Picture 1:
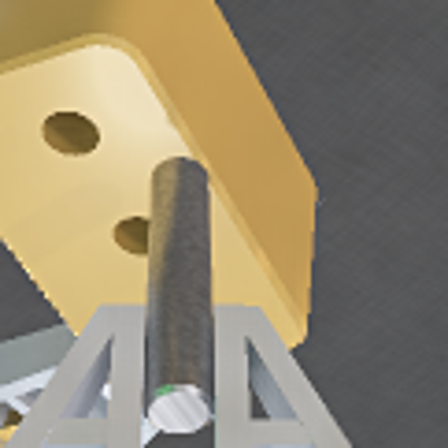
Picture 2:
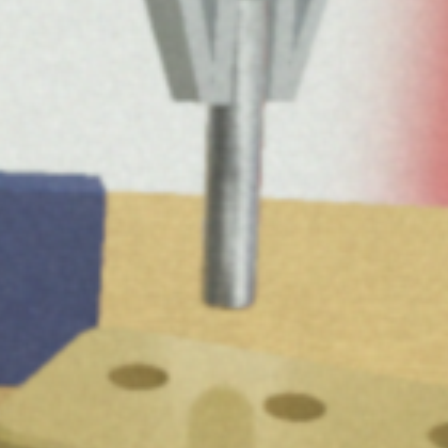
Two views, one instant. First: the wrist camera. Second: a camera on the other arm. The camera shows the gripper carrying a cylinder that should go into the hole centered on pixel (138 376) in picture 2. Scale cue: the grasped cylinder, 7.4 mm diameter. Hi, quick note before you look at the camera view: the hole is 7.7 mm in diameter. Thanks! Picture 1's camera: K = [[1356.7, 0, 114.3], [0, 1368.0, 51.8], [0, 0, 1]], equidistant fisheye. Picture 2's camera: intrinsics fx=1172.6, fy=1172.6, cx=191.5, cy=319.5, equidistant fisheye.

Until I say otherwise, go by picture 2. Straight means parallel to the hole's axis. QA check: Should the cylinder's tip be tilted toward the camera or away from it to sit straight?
The tip should be tilted 10° away from the camera.
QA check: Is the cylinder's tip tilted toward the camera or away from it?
The tip is tilted 10° toward the camera.
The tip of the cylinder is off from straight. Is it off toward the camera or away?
toward
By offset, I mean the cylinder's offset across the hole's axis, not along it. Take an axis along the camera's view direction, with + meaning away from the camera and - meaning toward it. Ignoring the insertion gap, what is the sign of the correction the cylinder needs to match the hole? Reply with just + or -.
-
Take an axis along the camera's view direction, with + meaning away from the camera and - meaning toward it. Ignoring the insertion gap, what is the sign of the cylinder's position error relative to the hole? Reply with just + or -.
+
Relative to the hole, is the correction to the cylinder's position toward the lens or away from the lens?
Toward the lens
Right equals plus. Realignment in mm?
-11.0 mm
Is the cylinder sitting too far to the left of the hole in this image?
No
